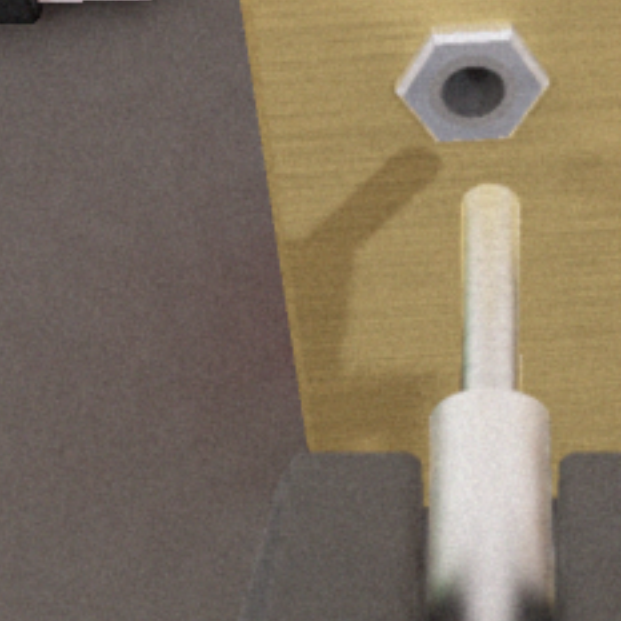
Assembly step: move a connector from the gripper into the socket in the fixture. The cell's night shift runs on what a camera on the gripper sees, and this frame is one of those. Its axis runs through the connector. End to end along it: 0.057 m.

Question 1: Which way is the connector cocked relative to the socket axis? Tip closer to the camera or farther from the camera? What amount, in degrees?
8.3° closer
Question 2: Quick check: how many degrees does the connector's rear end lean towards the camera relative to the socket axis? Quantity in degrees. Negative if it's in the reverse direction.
-8.3
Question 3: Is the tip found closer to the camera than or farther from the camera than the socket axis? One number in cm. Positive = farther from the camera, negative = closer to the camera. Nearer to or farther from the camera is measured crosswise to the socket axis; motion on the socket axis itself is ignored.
0.30
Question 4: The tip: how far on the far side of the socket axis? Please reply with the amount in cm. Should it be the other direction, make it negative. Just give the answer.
0.30
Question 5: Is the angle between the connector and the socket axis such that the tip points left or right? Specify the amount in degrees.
5.7° right
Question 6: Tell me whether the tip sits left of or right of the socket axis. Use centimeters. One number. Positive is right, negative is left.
0.03
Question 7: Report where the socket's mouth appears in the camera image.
[473, 92]
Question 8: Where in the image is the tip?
[490, 196]
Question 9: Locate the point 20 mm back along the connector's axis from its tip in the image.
[490, 447]
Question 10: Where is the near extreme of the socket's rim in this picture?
[469, 65]
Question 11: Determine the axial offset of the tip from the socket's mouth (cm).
0.74
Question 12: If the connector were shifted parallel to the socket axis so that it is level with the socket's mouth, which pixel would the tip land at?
[481, 123]
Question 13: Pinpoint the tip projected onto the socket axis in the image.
[482, 164]
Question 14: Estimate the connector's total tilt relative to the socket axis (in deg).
10.1
